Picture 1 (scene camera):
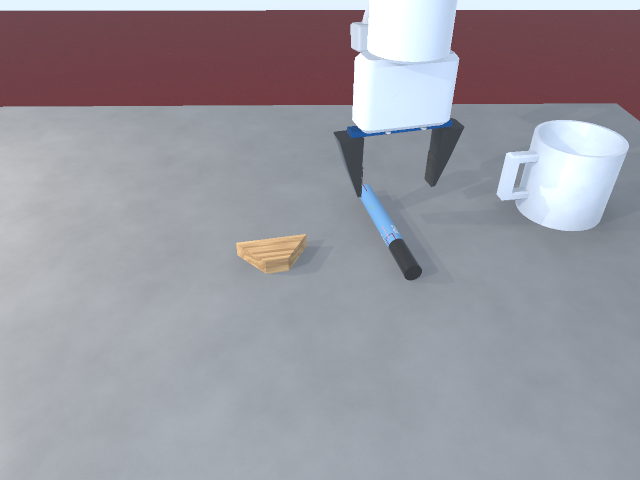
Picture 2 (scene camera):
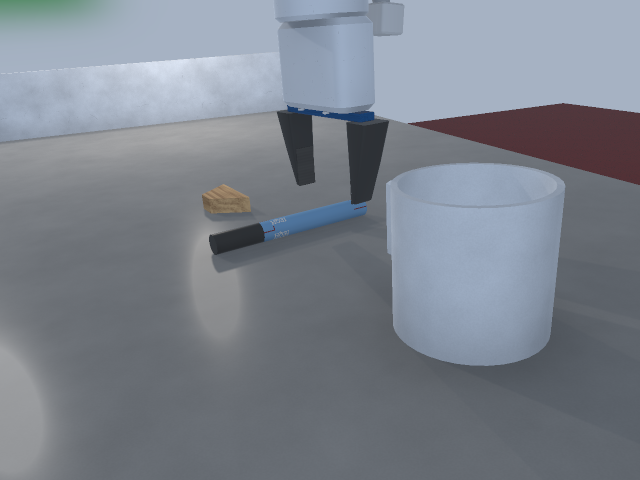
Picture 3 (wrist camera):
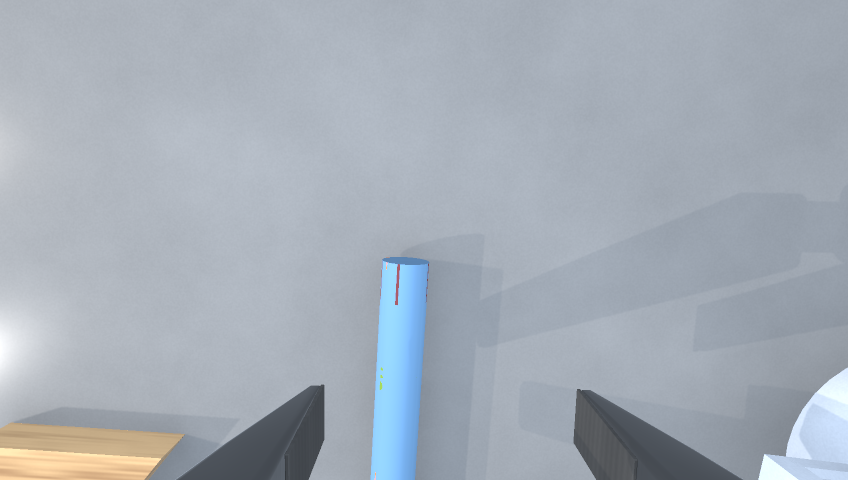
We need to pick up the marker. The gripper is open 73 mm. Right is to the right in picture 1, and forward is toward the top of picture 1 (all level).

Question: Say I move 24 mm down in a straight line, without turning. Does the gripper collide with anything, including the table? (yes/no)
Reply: no
